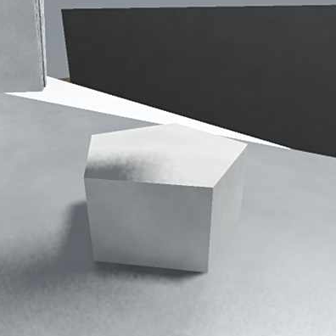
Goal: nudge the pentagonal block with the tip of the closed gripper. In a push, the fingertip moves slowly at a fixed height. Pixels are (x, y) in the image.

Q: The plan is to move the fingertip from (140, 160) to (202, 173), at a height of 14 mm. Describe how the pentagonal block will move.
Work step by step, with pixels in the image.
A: In the image, it goes mostly right.
The center of mass is at (163, 186). Projected to the push's height, it's at (163, 198).
The push's line passes above the center of mass.
Pushing right, above the center of mass, turns it clockwise.
Answer: It slides, and turns clockwise by about 35° (seen from above).
